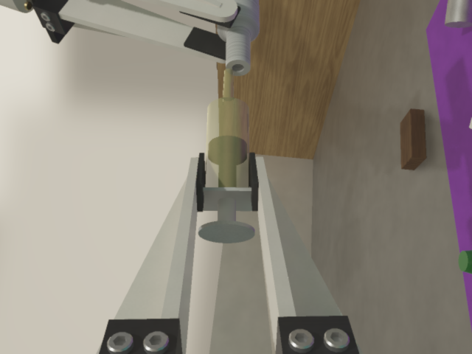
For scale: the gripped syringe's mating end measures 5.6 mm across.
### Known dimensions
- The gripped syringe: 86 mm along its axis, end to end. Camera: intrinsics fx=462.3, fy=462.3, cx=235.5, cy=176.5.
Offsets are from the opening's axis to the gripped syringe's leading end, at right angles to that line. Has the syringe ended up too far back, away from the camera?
Yes
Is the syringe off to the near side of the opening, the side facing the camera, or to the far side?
far
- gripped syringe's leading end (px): (228, 71)
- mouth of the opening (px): (238, 68)
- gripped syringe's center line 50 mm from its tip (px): (227, 158)
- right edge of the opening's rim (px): (244, 68)
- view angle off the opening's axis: 50 degrees
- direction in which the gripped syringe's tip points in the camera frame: [0.00, -0.89, 0.45]
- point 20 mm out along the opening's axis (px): (237, 101)
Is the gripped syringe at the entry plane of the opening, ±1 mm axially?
yes
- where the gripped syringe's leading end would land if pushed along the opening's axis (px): (228, 71)
